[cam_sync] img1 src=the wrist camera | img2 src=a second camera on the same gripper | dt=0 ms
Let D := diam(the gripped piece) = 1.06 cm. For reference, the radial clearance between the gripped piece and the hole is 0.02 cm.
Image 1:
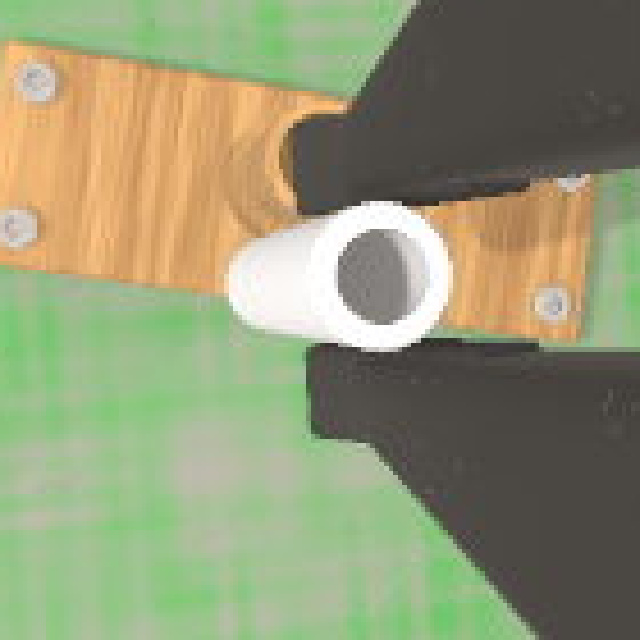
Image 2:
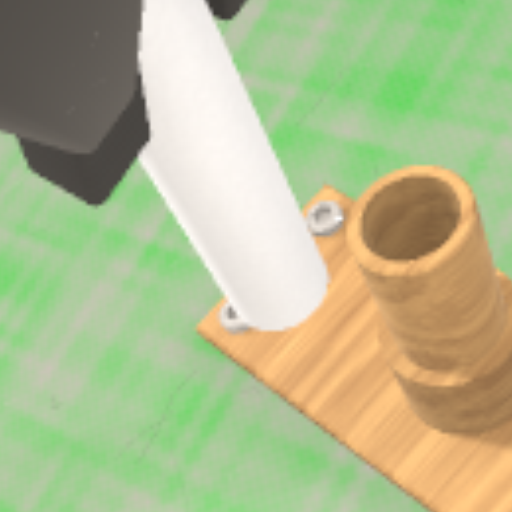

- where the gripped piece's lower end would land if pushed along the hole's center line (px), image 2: [288, 301]
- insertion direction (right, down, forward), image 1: [-0.23, -0.01, 0.97]
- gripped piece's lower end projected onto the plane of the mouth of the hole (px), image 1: [270, 283]
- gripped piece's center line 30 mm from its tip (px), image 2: [171, 87]
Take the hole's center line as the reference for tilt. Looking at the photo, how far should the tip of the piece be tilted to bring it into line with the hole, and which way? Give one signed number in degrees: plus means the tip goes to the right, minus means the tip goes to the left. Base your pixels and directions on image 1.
2°
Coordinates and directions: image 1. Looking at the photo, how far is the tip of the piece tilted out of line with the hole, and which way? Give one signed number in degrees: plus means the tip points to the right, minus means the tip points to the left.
-2°
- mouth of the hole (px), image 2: [409, 217]
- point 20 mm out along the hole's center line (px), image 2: [359, 87]
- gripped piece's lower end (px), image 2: [279, 287]
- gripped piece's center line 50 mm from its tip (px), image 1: [380, 276]
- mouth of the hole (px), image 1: [326, 159]
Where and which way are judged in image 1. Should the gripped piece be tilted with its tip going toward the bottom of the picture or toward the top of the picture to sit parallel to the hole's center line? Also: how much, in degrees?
up, 1°
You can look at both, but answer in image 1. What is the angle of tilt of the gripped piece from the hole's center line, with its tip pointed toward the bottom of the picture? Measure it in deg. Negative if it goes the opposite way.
+1
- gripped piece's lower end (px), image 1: [273, 283]
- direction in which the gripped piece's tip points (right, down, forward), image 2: [0.32, 0.39, 0.87]
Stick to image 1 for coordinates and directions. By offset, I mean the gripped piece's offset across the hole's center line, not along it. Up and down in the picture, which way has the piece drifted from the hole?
Down
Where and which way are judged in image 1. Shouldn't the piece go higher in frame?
Yes
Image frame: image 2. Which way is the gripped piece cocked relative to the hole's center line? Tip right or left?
left
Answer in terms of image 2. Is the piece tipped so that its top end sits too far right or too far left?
right
